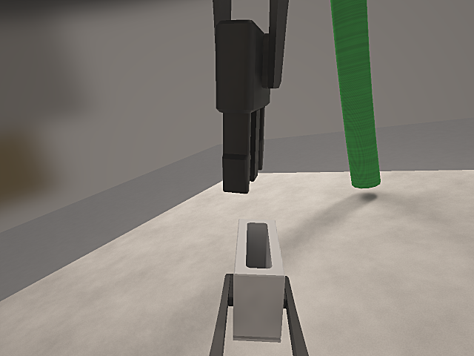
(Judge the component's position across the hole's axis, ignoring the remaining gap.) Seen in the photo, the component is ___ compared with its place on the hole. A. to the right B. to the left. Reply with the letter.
B
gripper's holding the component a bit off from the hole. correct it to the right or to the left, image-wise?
to the right
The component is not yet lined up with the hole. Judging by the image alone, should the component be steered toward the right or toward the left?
Toward the right
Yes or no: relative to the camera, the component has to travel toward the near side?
No
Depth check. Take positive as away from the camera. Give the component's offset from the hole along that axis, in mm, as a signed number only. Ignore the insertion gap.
-5.7
